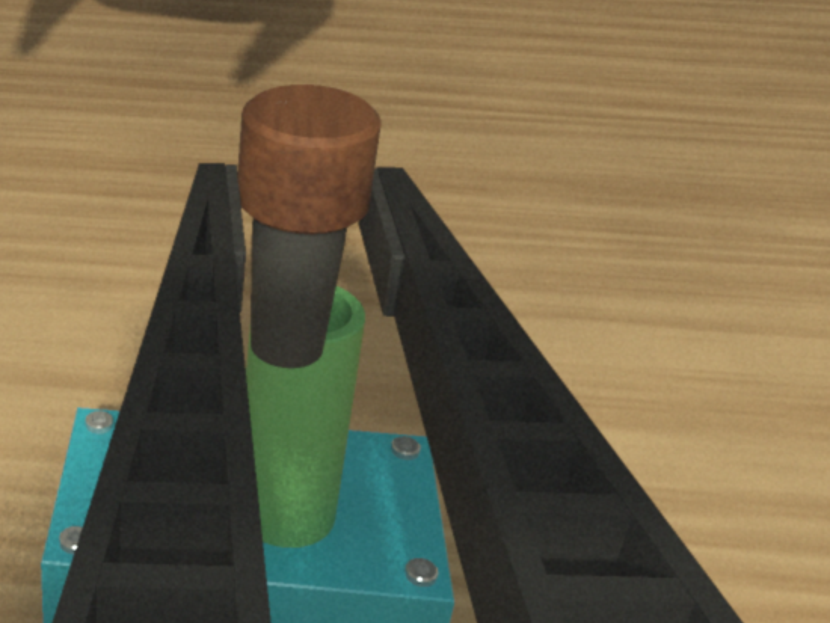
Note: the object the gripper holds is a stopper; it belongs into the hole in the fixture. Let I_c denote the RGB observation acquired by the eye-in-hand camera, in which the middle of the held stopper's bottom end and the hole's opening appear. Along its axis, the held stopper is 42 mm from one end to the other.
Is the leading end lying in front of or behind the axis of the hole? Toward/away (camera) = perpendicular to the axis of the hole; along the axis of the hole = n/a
In front

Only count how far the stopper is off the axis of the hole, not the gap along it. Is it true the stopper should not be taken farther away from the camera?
No
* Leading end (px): x=286, y=346
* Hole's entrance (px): x=308, y=308
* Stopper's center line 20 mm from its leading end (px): x=297, y=241
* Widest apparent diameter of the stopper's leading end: 73 px
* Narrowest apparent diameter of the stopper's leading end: 43 px
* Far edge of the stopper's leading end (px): x=289, y=325
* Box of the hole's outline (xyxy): [265, 284, 352, 333]
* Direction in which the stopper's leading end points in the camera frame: [-0.01, 0.84, 0.54]
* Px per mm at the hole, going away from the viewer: 3.3
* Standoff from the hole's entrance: 2 mm
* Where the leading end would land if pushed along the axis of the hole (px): x=285, y=354
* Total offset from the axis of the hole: 14 mm
